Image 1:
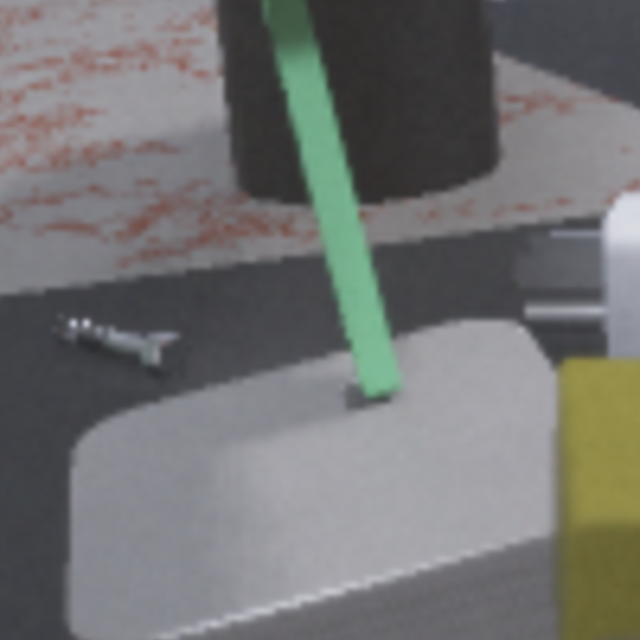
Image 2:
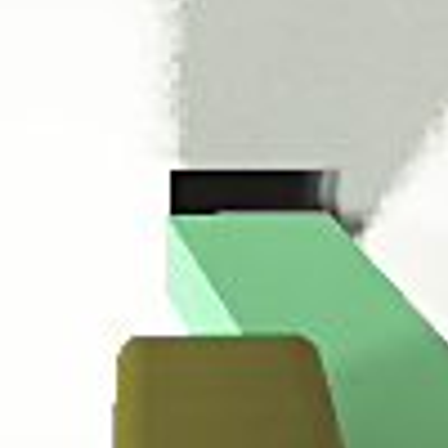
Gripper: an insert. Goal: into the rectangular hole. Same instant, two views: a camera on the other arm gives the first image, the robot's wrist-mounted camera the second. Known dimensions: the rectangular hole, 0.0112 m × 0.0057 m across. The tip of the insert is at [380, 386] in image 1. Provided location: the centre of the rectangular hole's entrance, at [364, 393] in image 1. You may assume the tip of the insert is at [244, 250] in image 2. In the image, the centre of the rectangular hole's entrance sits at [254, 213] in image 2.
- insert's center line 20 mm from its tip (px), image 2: [294, 317]
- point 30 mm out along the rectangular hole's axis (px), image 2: [274, 311]
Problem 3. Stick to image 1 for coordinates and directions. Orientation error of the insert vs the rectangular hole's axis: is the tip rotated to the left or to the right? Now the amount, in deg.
0°
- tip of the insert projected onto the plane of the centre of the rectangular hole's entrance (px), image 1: [381, 390]
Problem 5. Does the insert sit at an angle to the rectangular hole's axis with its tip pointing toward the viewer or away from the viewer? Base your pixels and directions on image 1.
toward
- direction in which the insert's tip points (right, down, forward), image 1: [0.23, 0.96, 0.17]
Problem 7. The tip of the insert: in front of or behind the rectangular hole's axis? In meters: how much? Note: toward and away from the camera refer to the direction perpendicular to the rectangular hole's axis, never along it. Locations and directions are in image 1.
0.001 m in front
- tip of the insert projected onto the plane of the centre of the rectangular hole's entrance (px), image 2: [244, 248]
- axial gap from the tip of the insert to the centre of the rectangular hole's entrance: 0.001 m
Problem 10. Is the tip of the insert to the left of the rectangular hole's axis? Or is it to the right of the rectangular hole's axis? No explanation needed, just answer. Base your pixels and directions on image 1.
right
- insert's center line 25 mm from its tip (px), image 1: [336, 214]
